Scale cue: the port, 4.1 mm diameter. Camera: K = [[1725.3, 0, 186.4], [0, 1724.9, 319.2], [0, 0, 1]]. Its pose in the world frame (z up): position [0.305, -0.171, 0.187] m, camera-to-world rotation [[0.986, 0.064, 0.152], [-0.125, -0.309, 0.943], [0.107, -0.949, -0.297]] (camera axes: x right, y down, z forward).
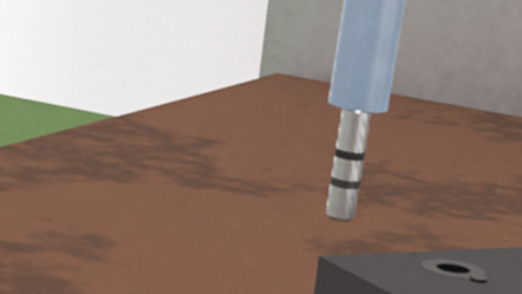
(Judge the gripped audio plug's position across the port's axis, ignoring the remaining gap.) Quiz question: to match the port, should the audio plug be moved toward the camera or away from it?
Toward it
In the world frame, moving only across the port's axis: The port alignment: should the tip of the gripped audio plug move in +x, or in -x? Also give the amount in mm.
+x, 12.9 mm
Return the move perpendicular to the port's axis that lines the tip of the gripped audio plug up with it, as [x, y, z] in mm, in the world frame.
[12.9, -6.9, 0.0]
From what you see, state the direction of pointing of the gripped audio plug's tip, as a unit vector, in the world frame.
[-0.02, 0.01, -1.00]
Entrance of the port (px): (453, 268)
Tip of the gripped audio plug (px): (339, 219)
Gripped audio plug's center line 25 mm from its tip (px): (372, 13)
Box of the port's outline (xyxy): [436, 263, 470, 273]
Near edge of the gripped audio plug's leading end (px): (338, 221)
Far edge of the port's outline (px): (453, 264)
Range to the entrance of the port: 20.8 cm
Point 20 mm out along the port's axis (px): (479, 103)
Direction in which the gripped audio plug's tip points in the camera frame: [-0.13, 0.94, 0.30]
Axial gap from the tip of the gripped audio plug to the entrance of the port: 3.4 mm
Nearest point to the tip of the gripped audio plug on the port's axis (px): (457, 241)
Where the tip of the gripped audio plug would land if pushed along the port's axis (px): (335, 245)
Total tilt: 1°
